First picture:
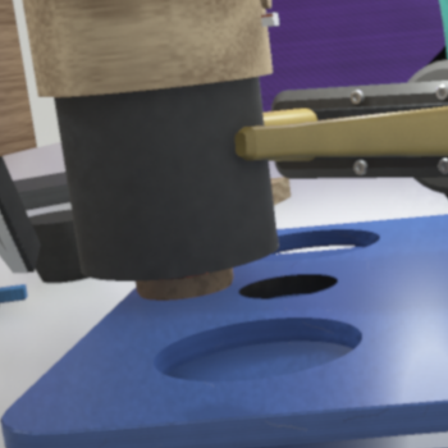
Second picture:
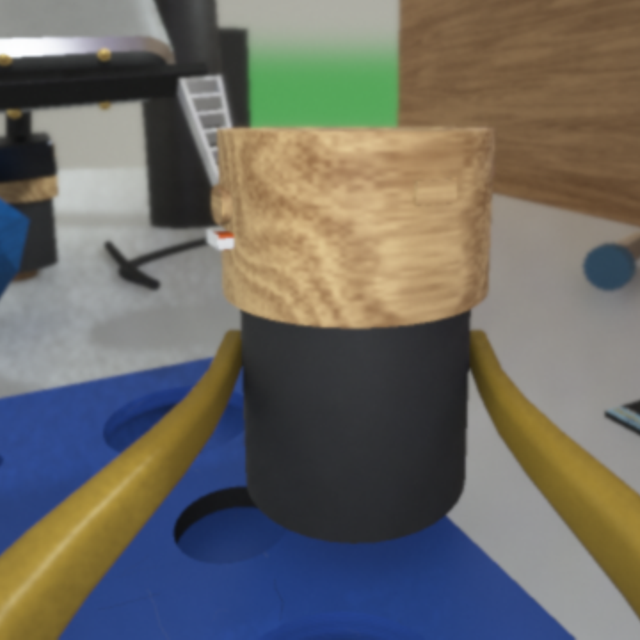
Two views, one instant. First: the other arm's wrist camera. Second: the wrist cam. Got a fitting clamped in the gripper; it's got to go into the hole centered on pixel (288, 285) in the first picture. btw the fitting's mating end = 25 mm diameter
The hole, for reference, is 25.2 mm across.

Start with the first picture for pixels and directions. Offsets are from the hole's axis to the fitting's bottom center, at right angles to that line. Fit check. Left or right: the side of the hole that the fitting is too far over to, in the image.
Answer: Left
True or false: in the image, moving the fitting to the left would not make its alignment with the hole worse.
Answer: False
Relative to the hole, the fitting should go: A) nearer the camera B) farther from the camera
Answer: A
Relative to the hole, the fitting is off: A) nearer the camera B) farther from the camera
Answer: B
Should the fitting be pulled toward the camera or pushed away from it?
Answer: pulled
